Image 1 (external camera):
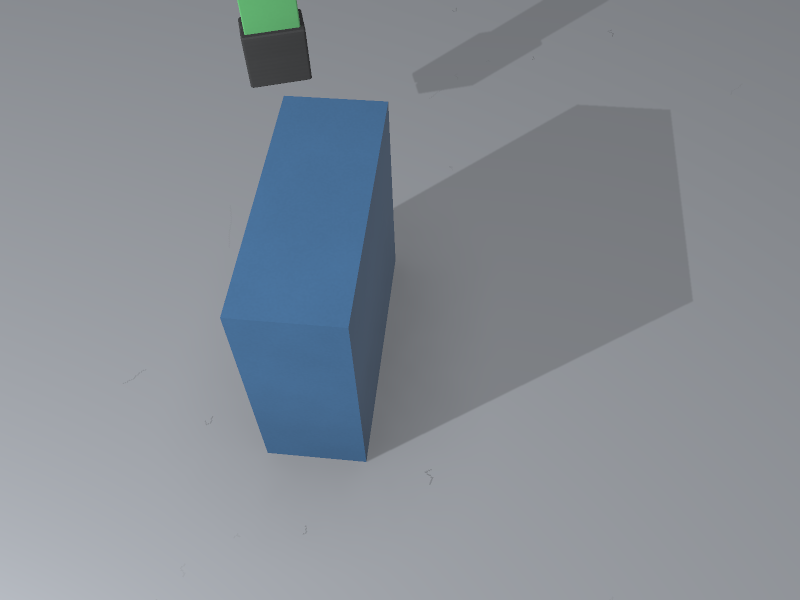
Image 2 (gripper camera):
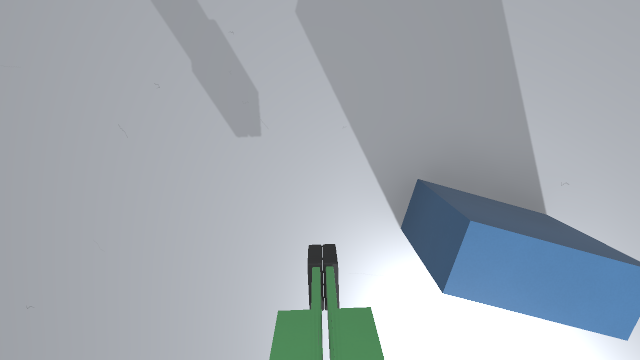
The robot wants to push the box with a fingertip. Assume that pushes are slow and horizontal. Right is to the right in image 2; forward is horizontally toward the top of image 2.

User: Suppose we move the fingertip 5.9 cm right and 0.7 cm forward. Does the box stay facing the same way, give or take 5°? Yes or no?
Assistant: Yes

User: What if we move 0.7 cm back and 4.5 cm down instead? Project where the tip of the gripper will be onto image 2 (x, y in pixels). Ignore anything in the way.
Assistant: (321, 244)

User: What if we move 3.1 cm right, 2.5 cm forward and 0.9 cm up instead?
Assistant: (392, 222)

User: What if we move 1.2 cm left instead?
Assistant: (297, 265)

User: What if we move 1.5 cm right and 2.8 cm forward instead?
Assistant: (353, 210)

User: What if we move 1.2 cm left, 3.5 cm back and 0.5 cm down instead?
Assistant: (298, 323)
